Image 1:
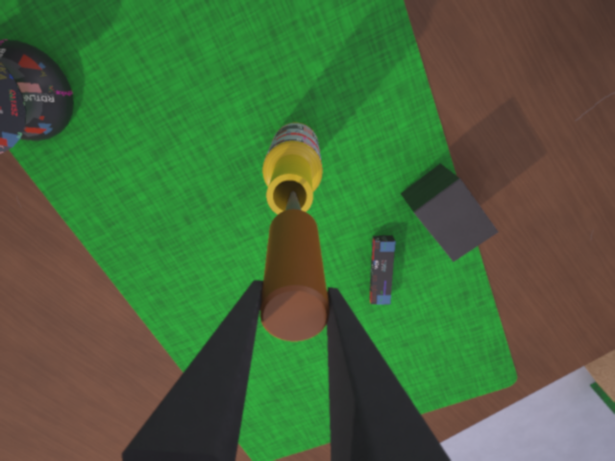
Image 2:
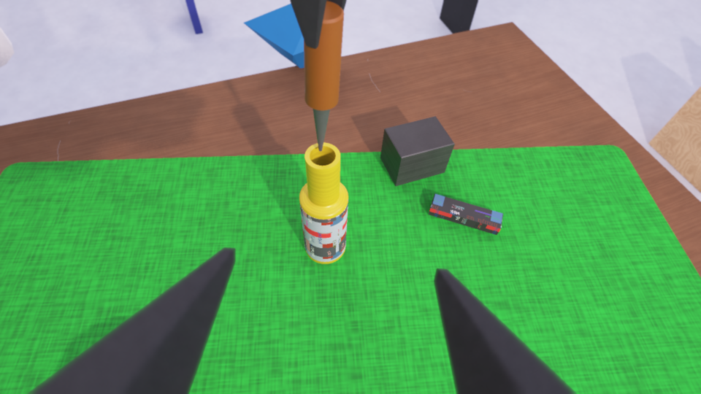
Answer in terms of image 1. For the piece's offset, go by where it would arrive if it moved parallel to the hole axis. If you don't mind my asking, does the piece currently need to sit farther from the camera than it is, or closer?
farther
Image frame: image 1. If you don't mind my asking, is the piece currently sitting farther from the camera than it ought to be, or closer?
closer
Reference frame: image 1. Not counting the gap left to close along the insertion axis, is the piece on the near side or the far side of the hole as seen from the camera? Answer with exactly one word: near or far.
near
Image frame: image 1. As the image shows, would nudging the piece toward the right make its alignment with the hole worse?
Yes
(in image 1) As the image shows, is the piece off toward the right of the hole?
Yes
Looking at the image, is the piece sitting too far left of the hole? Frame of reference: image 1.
No
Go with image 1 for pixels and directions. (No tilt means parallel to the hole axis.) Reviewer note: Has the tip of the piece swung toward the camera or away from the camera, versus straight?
The tip has swung 2° toward the camera.
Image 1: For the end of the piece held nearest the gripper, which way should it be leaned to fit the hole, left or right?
left
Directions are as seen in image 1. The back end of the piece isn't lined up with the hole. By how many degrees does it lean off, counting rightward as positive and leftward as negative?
+2°
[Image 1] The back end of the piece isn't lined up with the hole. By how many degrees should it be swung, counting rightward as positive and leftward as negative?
-2°
